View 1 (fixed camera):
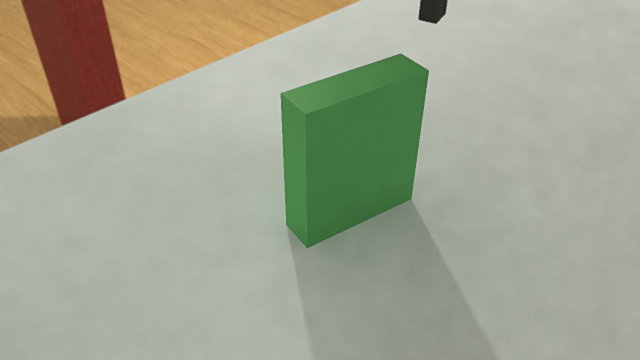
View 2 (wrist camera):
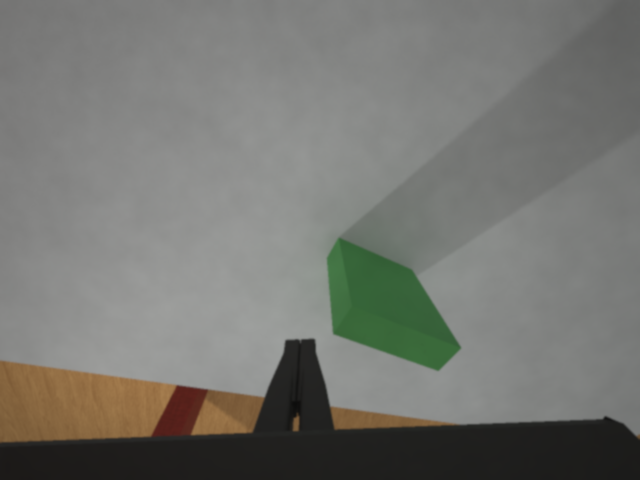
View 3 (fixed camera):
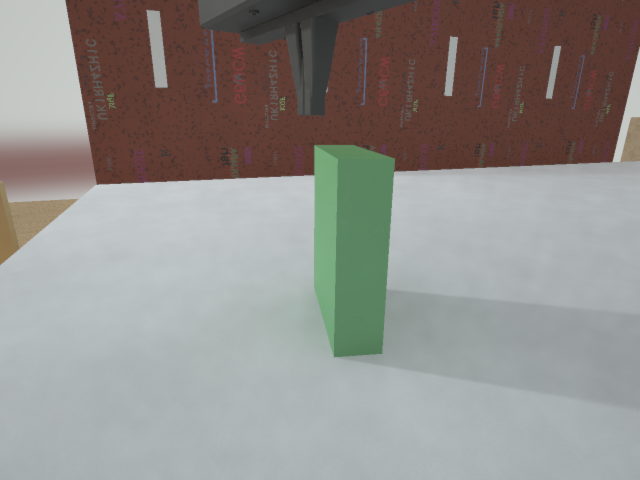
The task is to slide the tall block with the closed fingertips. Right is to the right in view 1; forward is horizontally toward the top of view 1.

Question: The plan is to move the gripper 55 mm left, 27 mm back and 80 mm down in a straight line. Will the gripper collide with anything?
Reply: Yes
